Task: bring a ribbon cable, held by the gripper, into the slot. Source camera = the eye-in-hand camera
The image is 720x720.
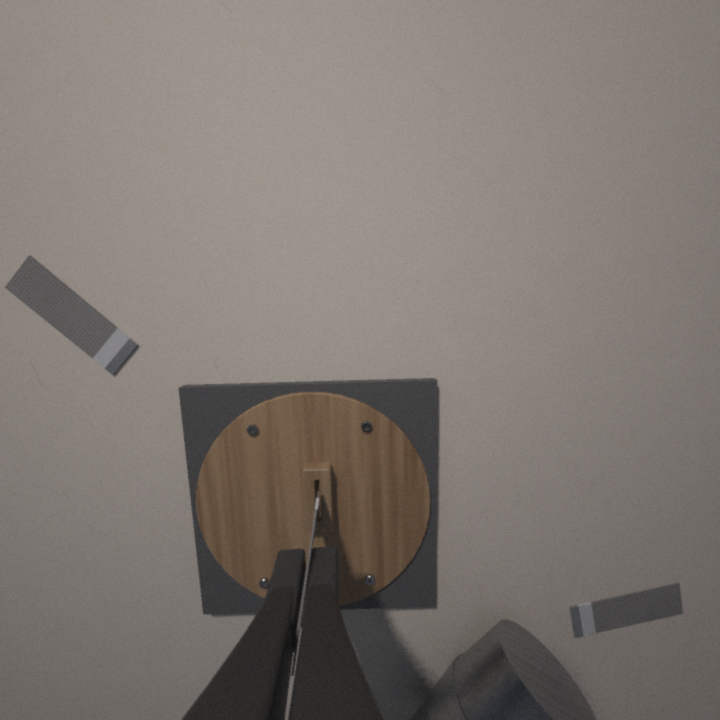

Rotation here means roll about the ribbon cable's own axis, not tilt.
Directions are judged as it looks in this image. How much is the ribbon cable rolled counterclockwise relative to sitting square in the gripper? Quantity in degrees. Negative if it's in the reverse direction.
-10
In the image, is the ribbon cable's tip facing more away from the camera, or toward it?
Away
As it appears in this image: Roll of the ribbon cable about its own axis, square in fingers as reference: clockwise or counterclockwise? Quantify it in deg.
10 degrees clockwise
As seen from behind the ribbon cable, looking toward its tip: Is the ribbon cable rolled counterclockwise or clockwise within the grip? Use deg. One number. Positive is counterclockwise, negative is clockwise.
-10
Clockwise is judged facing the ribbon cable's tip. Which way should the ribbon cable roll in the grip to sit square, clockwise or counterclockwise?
Clockwise
